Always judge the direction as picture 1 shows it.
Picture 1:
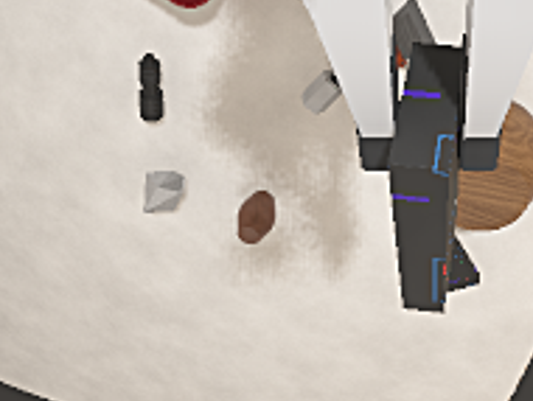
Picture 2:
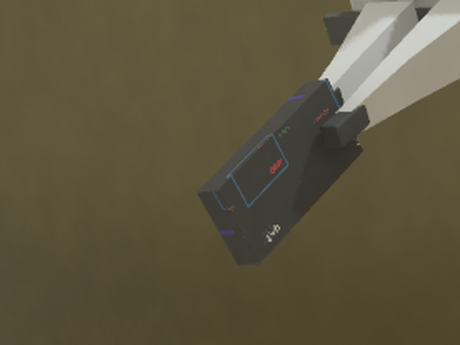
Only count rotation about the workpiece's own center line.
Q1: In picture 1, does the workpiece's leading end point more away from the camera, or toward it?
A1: away

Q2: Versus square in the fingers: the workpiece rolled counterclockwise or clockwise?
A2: clockwise

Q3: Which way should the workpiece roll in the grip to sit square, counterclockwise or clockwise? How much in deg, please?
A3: counterclockwise, 8°
